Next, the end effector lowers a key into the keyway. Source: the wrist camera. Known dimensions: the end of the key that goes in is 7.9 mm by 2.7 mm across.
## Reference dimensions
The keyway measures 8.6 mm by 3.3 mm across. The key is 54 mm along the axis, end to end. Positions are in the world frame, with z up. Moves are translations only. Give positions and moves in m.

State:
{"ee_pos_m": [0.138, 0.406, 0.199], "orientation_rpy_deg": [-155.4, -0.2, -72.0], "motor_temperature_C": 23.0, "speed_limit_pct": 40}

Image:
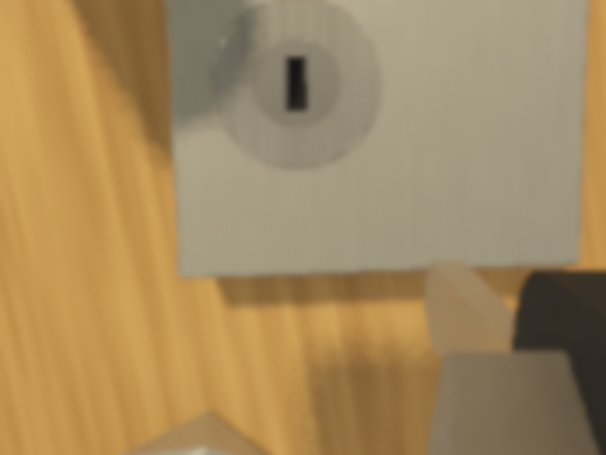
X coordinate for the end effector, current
0.138 m
